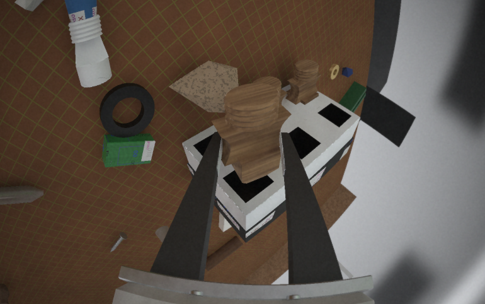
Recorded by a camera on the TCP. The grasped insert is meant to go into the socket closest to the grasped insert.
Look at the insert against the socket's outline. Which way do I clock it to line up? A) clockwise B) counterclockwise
B
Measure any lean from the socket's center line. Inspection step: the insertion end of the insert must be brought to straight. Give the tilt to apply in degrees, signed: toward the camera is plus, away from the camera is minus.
-3°
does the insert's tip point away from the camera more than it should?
no
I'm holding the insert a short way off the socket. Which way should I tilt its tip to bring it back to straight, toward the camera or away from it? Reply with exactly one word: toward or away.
away
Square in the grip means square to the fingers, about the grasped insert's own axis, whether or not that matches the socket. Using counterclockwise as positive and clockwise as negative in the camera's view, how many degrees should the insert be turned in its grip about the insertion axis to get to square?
-28°
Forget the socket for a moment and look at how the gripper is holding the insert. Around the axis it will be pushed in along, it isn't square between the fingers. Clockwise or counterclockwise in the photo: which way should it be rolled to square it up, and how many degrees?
clockwise, 28 degrees
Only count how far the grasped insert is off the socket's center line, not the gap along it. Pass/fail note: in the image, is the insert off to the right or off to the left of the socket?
Off to the right
